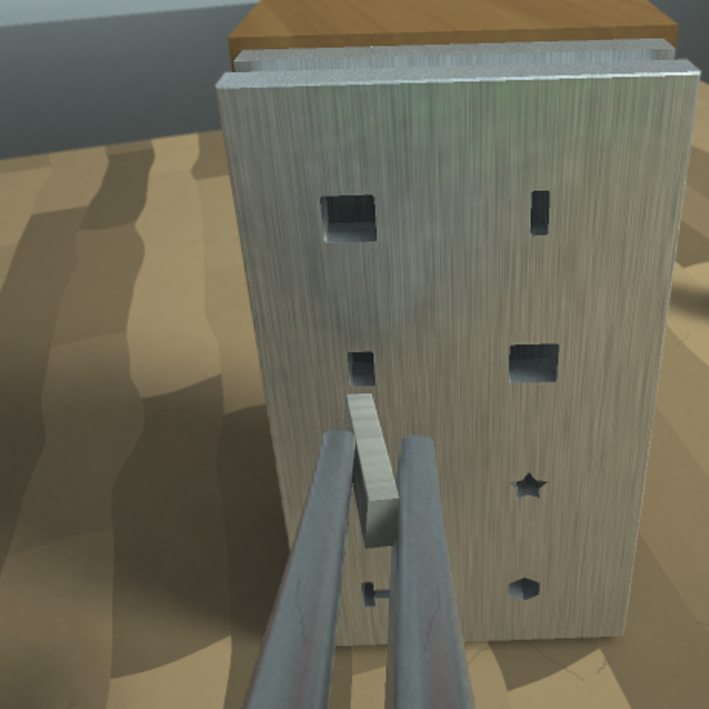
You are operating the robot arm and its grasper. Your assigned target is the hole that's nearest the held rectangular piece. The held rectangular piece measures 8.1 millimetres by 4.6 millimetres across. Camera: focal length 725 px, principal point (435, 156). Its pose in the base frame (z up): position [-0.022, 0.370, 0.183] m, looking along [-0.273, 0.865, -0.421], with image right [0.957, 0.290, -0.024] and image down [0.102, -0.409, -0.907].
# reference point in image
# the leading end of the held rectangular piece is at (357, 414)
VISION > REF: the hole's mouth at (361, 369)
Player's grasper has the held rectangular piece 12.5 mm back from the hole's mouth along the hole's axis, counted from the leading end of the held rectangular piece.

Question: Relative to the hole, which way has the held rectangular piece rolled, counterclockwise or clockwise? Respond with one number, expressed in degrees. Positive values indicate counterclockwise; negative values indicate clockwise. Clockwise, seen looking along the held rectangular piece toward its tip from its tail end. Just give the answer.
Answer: -8
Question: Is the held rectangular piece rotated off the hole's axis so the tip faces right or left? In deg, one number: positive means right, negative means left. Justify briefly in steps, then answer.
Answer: Tip at (357, 414)
20 mm back along its center line: (375, 493)
If it were straight, that would be at (347, 512)
The difference has a component of 26.2 px right
At about 6.66 px/mm, that's 26.2 / 6.66 = 3.9 mm
Its tail end leans asin(3.9 / 20) = 11° that way, so its tip points left
=> -11
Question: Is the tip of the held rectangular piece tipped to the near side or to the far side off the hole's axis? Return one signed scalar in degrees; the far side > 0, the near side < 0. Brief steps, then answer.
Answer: Tip at (357, 414)
20 mm back along its center line: (375, 493)
If it were straight, that would be at (347, 512)
The difference has a component of 17.0 px to the near side
At about 4.7 px/mm, that's 17.0 / 4.7 = 3.6 mm
Its tail end leans asin(3.6 / 20) = 10° that way, so its tip points to the far side
=> 10
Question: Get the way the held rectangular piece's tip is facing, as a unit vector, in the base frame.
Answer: [-0.51, 0.85, -0.15]
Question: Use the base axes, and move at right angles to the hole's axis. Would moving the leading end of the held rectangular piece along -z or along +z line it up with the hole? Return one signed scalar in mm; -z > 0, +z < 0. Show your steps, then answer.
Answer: Move right ≈ -0.1 mm, along [0.94, 0.31, -0.15]
Move to the far side ≈ 0.9 mm, along [-0.14, -0.05, -0.99]
z: -0.1 × -0.15 + 0.9 × -0.99 = -0.9 mm
=> 0.9
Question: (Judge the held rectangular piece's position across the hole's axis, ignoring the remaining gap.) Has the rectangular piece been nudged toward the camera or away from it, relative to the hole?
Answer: Toward it
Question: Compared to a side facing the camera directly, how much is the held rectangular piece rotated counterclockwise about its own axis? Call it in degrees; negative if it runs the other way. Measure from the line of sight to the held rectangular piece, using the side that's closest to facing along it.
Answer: -14
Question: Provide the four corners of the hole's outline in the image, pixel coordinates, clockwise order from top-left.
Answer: (347, 352), (373, 351), (375, 385), (350, 386)
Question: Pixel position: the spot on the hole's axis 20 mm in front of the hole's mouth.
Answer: (352, 451)
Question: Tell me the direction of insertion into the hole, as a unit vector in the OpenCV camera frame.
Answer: [-0.02, -0.42, 0.91]
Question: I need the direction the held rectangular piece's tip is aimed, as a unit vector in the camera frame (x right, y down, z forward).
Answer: [-0.24, -0.26, 0.94]
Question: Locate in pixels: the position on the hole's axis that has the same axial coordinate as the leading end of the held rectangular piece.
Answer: (356, 418)
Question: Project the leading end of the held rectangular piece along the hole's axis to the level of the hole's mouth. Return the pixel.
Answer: (362, 365)
